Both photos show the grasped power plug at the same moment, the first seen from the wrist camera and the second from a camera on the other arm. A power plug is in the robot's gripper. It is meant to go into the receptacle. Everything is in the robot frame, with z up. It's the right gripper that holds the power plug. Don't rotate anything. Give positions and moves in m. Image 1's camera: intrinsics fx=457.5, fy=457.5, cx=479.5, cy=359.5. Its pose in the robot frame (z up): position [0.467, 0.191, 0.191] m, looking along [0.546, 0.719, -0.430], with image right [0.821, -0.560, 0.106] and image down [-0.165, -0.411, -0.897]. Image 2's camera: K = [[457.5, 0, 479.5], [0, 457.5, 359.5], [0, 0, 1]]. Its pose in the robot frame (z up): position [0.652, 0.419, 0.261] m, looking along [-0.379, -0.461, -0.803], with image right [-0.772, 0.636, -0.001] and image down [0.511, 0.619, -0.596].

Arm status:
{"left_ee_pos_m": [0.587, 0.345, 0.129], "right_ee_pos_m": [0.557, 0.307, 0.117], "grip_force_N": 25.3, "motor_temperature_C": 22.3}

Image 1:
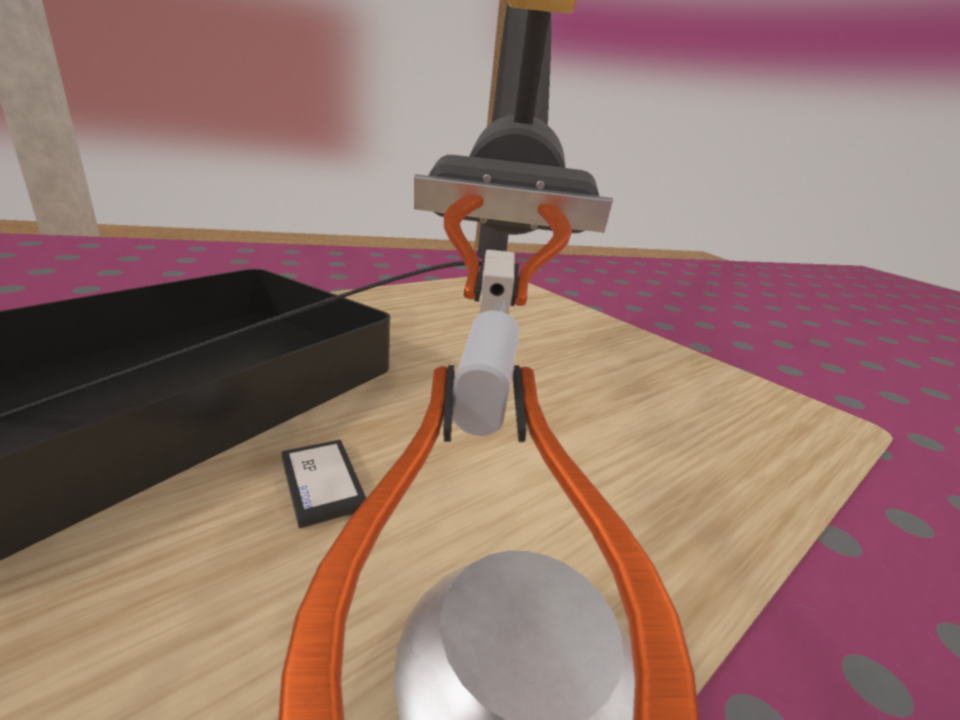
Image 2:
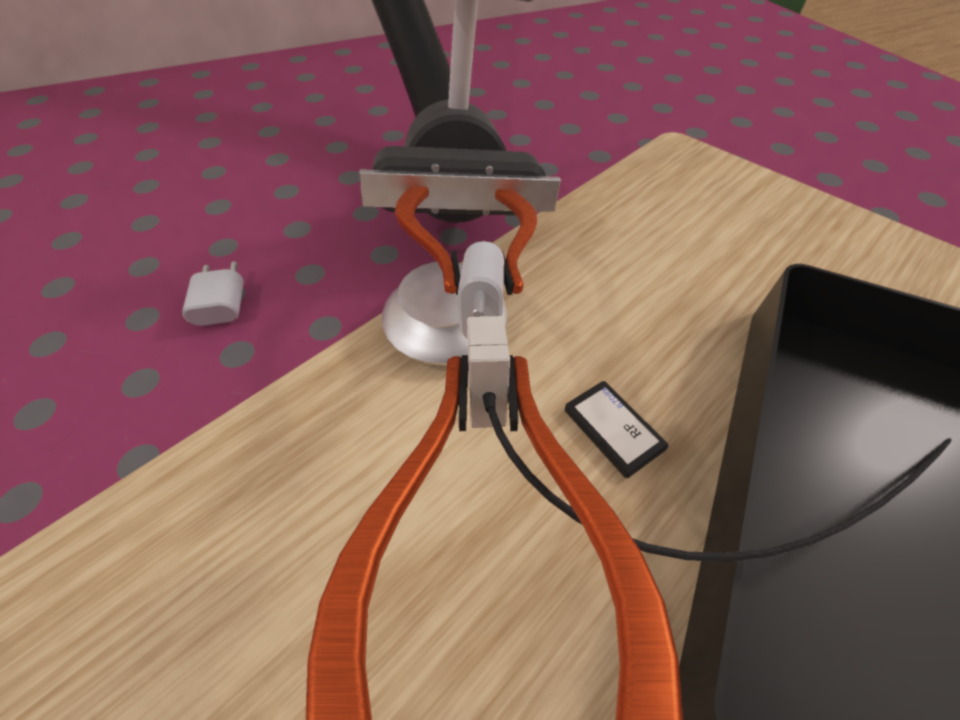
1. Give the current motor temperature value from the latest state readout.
22.3 C
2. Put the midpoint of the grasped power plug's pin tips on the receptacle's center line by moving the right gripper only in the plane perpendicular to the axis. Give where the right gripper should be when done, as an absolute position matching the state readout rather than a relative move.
[0.555, 0.308, 0.117]
